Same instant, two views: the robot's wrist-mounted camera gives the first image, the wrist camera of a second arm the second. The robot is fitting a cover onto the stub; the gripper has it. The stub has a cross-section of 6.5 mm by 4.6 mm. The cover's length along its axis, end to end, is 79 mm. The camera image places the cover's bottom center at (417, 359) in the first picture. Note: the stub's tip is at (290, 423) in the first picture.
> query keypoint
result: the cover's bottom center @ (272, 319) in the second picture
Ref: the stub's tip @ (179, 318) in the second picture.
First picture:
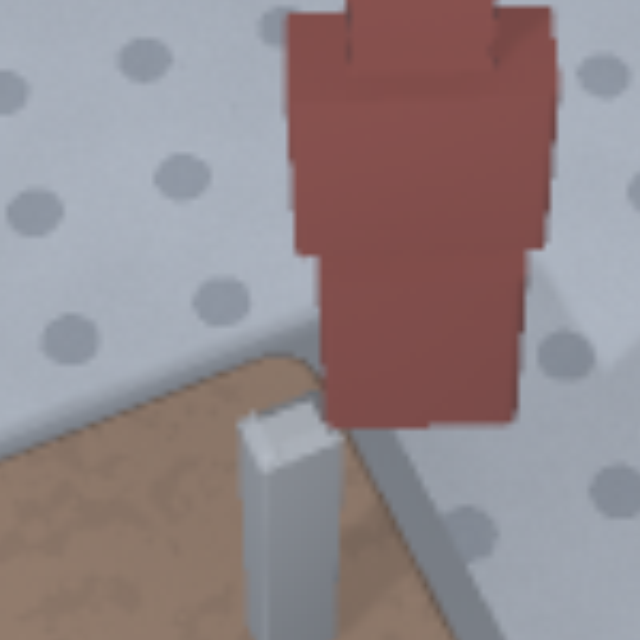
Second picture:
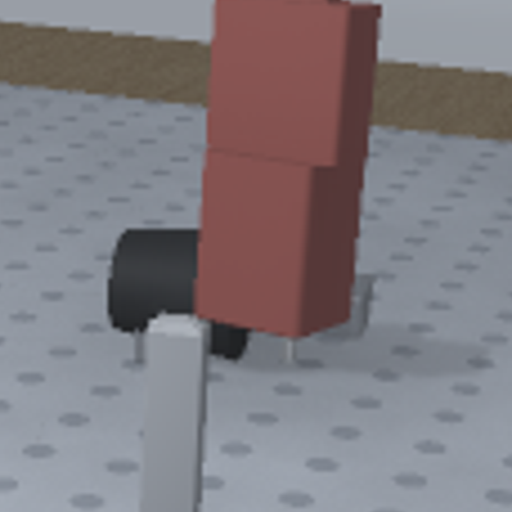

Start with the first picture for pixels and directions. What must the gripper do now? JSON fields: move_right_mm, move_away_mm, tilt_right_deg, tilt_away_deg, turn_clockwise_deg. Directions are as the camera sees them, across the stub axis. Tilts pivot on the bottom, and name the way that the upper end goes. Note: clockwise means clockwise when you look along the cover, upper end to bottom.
{"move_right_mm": -9.0, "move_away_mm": -5.3, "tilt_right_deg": 3, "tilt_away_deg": -4, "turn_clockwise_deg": -23}
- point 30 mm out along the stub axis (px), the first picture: (290, 199)
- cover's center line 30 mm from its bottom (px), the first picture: (420, 98)
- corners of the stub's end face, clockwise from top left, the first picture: (242, 415), (316, 386), (339, 430), (264, 461)
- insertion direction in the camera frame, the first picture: [-0.03, 0.50, 0.87]
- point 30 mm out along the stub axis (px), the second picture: (192, 47)
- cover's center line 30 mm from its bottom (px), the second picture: (294, 41)
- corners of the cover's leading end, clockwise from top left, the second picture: (190, 317), (249, 299), (353, 321), (297, 341)
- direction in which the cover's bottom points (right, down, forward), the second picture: [-0.04, 0.93, 0.37]
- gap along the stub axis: 1 mm
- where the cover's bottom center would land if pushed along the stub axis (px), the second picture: (271, 326)
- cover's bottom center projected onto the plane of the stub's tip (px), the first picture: (417, 365)
